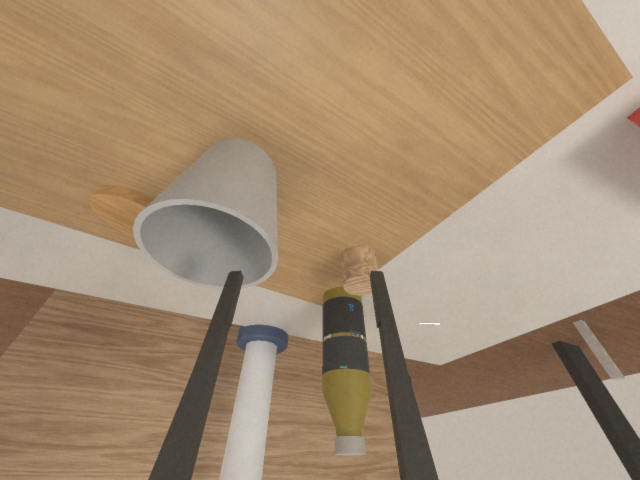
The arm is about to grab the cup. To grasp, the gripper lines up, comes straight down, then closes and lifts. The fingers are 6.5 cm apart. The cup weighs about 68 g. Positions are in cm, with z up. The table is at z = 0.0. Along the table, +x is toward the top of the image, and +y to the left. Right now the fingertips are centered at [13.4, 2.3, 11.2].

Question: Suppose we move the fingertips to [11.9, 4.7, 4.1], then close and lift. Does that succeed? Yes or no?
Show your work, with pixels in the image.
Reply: Open fingertips: [235, 205] and [323, 205]
Their height above the table: 4.1 cm
Way in: clear.
The fingers overlap it by 4.8 cm from their tips.
Width at the pads: 0.9 cm
Once gripped, the pads press on it about 5° from head-on.
Weight: about 68 g
Center of mass: [229, 203], 3.6 cm horizontally from the middle of where it's gripped
The pads can hold that.
Answer: Yes

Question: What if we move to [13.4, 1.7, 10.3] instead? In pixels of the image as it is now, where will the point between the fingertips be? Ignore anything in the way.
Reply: [317, 261]

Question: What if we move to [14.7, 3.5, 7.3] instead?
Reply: [288, 205]
